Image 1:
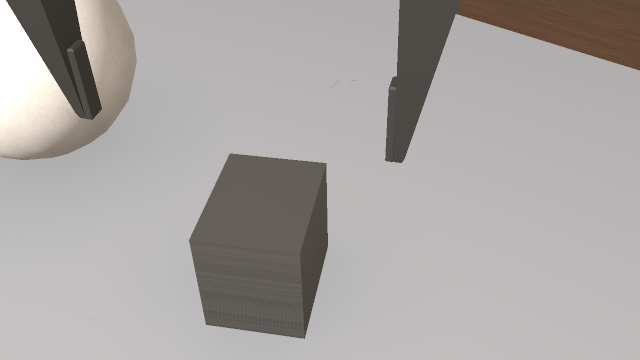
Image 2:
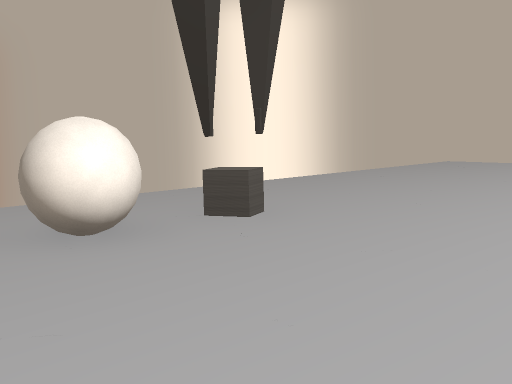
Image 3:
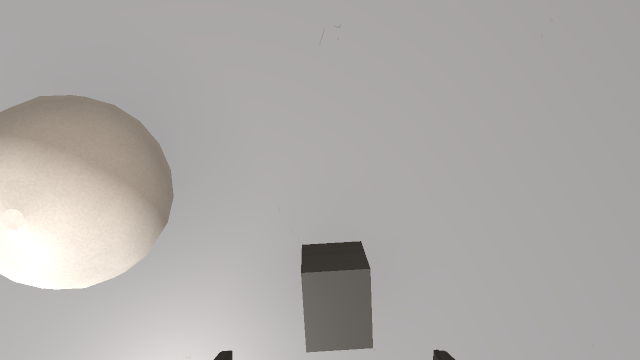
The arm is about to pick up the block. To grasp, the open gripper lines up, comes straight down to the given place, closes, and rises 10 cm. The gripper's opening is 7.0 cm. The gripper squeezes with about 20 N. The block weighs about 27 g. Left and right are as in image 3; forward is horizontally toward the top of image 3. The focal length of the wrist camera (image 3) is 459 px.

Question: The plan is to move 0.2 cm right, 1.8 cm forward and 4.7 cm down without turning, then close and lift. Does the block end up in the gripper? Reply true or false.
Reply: true

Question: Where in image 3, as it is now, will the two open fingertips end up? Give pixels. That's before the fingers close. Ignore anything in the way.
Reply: [252, 257] and [410, 258]

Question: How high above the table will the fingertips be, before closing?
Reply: 0.8 cm
